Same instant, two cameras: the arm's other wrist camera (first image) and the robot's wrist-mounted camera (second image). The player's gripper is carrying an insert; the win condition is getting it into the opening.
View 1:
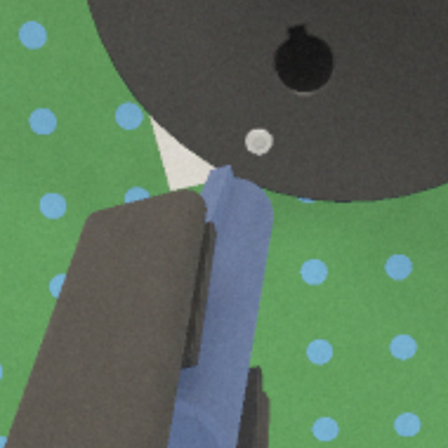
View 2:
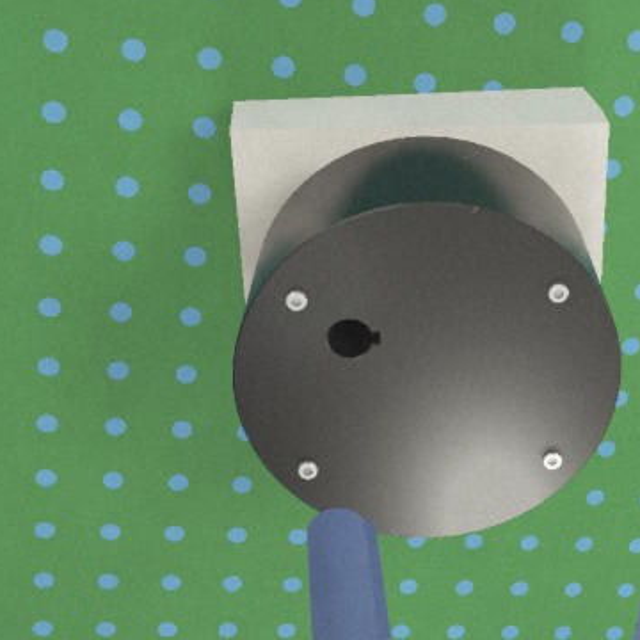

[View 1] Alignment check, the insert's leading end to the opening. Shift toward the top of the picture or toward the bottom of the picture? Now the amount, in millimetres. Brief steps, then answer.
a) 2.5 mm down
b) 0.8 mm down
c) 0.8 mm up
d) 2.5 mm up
Tip at (234, 215), opening at (304, 64)
Gap along the axis ≈ 72.1 mm
Pushed straight in, it lands at (258, 69)
Its miss has a component of 4.7 px toward the bottom of the picture
Scale that way ≈ 6.07 px/mm
Offset = 4.7 / 6.07 = 0.8 mm
So: c
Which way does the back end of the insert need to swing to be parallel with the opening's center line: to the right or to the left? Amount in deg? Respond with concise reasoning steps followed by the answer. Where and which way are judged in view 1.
Tip at (234, 215)
50 mm back along its center line: (196, 350)
If it were straight, that would be at (203, 409)
The difference has a component of 5.3 px to the left
At about 12.02 px/mm, that's 5.3 / 12.02 = 0.4 mm
Its back end leans asin(0.4 / 50) = 0° that way
So: 0°
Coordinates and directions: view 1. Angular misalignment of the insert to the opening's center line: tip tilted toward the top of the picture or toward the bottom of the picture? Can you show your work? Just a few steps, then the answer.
Tip at (234, 215)
50 mm back along its center line: (196, 350)
If it were straight, that would be at (203, 409)
The difference has a component of 57.8 px toward the top of the picture
At about 10.9 px/mm, that's 57.8 / 10.9 = 5.3 mm
Its back end leans asin(5.3 / 50) = 6° that way, so its tip points toward the bottom of the picture
So: Down
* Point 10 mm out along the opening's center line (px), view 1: (304, 79)
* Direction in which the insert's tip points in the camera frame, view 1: [0.01, -0.24, 0.97]
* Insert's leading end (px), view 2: (336, 529)
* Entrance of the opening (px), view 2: (349, 339)
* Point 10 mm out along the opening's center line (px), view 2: (347, 363)
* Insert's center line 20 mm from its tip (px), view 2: (344, 625)
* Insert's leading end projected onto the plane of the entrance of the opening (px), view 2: (352, 308)
